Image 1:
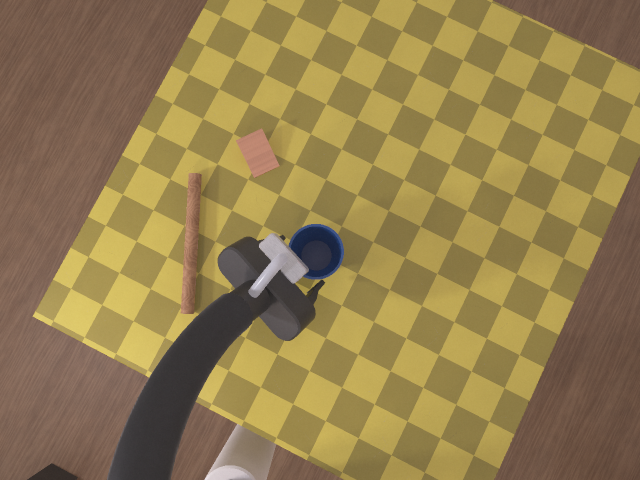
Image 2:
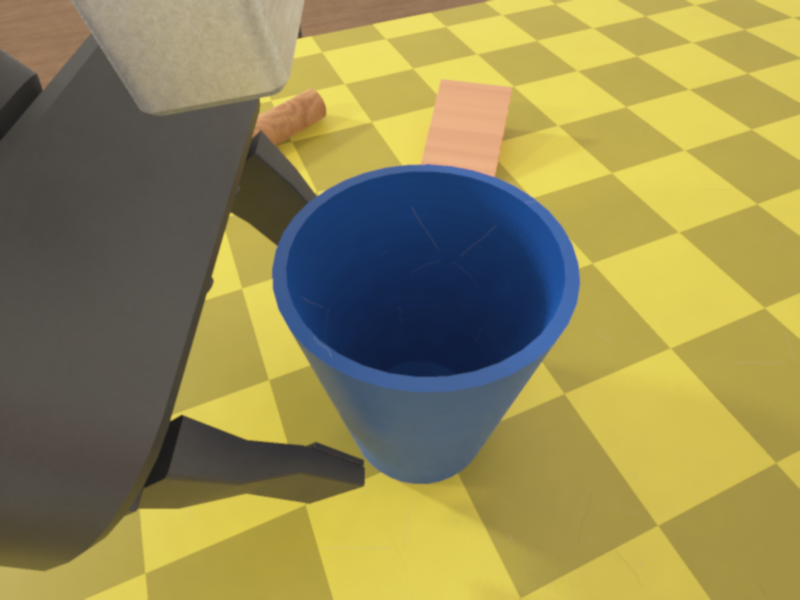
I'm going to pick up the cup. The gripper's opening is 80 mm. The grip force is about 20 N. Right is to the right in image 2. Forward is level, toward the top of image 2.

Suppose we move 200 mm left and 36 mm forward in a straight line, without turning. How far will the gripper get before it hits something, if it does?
All the way
